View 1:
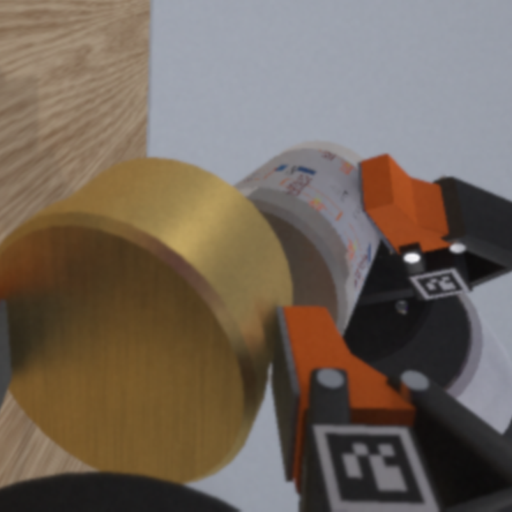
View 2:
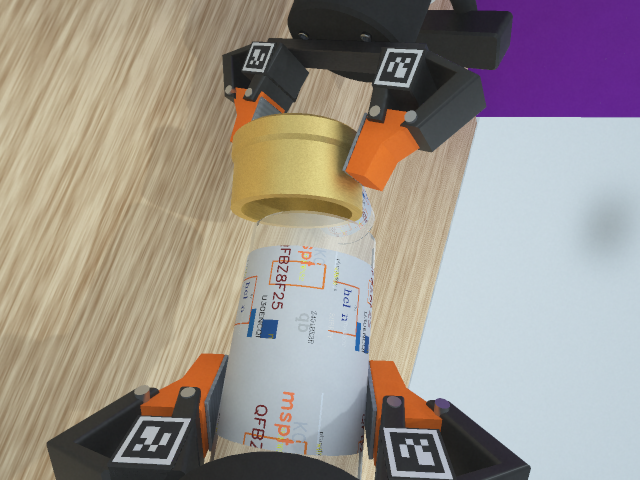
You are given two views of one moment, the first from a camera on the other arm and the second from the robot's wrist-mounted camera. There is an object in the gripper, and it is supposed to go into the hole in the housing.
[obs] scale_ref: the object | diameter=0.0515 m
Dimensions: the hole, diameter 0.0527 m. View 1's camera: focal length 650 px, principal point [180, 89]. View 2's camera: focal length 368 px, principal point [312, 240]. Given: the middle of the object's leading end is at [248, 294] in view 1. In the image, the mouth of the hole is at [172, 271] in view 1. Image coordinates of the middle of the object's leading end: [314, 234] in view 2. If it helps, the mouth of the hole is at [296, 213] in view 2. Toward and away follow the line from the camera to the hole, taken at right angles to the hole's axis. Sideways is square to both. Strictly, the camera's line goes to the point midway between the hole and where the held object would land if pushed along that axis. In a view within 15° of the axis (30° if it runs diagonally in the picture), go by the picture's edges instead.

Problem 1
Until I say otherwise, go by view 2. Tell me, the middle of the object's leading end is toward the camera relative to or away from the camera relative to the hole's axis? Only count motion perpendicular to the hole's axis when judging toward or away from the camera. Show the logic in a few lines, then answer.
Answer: View 2: leading end at [314, 234], hole at [296, 213]
View 1: leading end at [248, 294], hole at [172, 271]
Let g be the gap along the axis, d the offset away from view 2's camera, and s the offset to the right in view 2
s ≈ 8.2 mm
In view 2 it looks 8.5 mm out along the axis: 0.97 g + 0.25 d - 0.01 s = 8.5
In view 1 it looks 19.5 mm across the axis (right is positive): -0.89 d + 0.46 s = 19.5
Solving: g = 13.4 mm, d = -17.7 mm
Final answer: toward
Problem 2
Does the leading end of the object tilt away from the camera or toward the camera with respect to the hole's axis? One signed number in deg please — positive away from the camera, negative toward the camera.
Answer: 9
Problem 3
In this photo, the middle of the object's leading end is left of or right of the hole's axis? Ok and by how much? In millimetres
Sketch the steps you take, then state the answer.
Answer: Leading end at [314, 234], hole at [296, 213]
Gap along the axis ≈ 13.5 mm
Pushed straight in, it lands at [315, 204]
Its miss has a component of 18.2 px right
Scale that way ≈ 2.21 px/mm
Offset = 18.2 / 2.21 = 8.2 mm
Final answer: 8.2 mm right
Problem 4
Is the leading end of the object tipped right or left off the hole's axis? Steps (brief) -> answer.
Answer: Leading end at [314, 234]
50 mm back along its center line: [299, 357]
If it were straight, that would be at [310, 357]
The difference has a component of 11.1 px left
At about 2.58 px/mm, that's 11.1 / 2.58 = 4.3 mm
Its rear end leans asin(4.3 / 50) = 5° that way, so its leading end points right
Final answer: right
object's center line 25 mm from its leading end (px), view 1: [273, 263]
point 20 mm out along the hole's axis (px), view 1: [201, 234]
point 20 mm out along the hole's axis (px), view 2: [295, 255]
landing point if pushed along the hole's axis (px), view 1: [231, 324]
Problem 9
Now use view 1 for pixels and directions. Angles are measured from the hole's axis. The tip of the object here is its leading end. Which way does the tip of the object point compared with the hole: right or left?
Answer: Left
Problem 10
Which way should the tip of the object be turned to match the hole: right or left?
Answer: Right
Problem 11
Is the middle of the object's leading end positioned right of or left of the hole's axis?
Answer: right
